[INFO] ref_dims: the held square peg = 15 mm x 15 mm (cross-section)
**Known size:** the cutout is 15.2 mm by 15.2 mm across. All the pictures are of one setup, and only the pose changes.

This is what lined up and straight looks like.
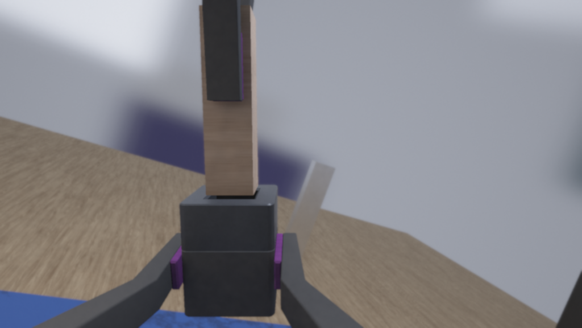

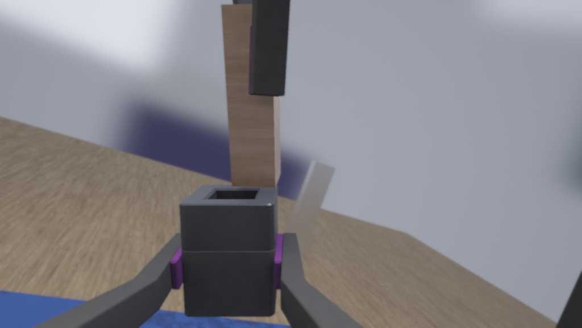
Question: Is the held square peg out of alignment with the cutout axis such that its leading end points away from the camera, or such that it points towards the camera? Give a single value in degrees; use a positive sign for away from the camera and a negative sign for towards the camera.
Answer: 9
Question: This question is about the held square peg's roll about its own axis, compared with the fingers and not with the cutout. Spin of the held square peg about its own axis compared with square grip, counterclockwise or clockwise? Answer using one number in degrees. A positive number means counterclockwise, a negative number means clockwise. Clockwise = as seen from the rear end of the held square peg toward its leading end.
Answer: -23
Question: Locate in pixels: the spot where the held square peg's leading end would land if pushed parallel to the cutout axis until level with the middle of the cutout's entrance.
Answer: [257, 187]
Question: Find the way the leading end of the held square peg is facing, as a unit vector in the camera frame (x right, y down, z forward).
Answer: [0.00, 0.96, 0.29]

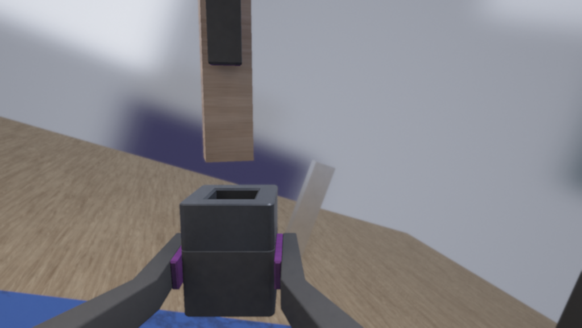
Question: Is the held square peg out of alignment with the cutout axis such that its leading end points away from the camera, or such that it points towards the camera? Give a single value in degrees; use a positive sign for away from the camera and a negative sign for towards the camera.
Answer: 0
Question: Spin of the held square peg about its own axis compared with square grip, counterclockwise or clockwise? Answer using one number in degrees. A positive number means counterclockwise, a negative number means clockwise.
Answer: 7
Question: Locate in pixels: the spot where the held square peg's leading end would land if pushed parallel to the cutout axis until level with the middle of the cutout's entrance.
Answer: [228, 192]
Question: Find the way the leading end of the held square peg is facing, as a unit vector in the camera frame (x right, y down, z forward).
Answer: [0.00, 0.99, 0.14]

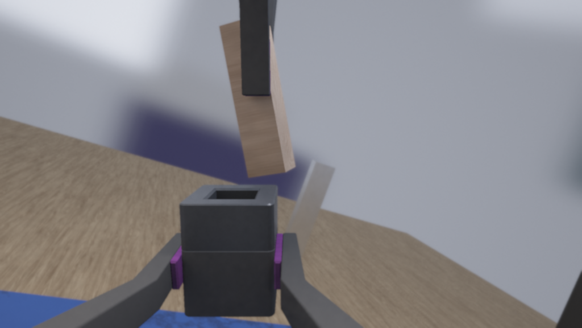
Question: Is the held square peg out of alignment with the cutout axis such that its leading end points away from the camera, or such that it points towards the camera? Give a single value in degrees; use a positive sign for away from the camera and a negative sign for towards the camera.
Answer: -4
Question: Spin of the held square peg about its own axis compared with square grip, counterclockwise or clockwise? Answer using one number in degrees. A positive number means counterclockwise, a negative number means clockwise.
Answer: -15
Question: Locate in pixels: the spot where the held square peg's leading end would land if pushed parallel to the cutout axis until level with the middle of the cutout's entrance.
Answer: [272, 181]
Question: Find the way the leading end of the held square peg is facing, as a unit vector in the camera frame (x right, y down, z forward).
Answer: [0.18, 0.98, 0.09]

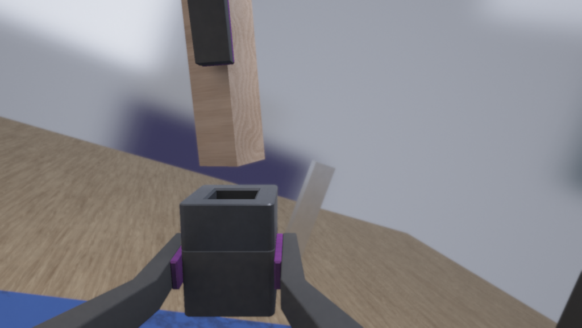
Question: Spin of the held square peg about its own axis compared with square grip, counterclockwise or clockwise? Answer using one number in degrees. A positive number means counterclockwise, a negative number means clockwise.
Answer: -29
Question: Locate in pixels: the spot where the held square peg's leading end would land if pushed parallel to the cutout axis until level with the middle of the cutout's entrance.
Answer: [233, 194]
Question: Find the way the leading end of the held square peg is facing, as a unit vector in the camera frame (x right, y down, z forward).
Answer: [0.07, 0.99, 0.14]

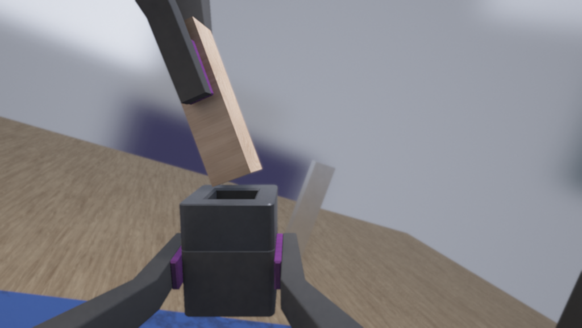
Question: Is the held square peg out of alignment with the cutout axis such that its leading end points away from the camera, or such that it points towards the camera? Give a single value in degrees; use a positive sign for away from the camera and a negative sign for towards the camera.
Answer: -11
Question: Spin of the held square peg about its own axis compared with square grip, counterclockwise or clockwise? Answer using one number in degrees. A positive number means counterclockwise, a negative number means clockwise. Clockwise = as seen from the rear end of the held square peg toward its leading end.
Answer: 0
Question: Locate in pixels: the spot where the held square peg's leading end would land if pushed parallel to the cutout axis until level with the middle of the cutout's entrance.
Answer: [238, 186]
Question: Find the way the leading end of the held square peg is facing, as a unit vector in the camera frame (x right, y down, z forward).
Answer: [0.35, 0.94, 0.00]

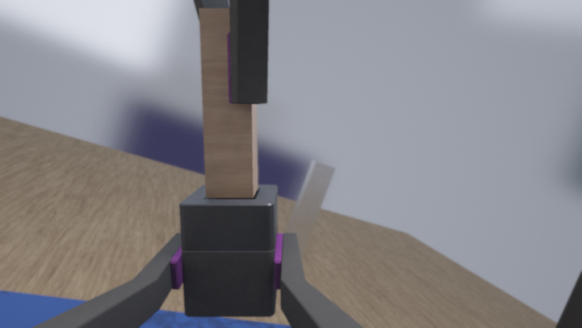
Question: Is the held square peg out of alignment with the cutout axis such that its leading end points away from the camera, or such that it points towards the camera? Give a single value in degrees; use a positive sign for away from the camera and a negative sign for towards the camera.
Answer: 0
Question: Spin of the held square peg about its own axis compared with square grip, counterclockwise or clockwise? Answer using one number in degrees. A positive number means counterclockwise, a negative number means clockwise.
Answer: -30
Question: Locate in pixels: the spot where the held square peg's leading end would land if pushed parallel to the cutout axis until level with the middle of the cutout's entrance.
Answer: [233, 193]
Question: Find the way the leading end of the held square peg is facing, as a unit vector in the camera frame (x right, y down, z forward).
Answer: [0.00, 0.99, 0.14]

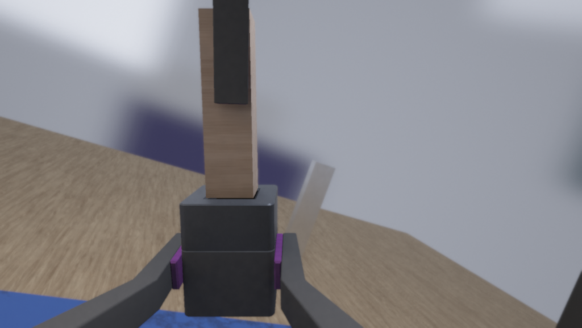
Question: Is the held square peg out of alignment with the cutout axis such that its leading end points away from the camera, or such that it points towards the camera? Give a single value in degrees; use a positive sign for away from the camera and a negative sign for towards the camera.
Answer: 0
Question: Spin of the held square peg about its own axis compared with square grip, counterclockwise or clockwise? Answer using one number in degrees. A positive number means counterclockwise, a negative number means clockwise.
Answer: -9
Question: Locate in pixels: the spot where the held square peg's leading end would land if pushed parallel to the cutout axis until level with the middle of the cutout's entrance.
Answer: [233, 193]
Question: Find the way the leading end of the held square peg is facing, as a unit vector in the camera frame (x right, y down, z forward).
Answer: [0.00, 0.99, 0.14]
